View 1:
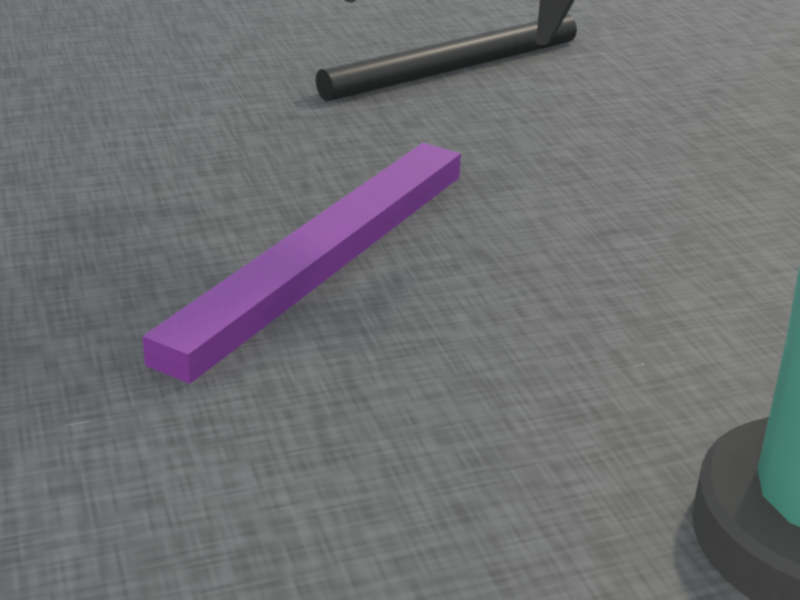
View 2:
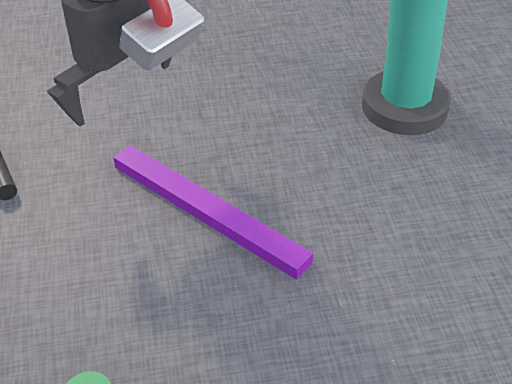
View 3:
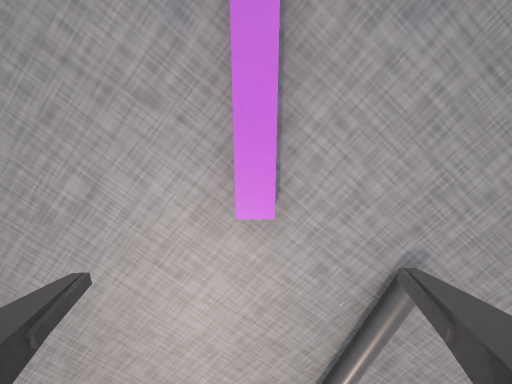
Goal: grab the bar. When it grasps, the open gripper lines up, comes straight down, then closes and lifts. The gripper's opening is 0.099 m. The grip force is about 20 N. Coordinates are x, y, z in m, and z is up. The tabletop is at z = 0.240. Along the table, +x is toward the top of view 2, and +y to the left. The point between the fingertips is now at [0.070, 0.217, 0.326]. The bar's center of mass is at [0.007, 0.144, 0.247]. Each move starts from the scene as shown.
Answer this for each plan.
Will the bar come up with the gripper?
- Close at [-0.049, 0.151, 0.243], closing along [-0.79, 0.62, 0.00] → No
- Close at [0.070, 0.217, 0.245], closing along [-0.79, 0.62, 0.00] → Yes
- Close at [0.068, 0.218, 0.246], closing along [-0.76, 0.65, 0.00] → Yes
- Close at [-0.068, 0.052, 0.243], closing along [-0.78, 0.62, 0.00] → No
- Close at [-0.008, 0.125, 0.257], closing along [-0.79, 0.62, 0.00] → No
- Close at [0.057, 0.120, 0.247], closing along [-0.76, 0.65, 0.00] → No
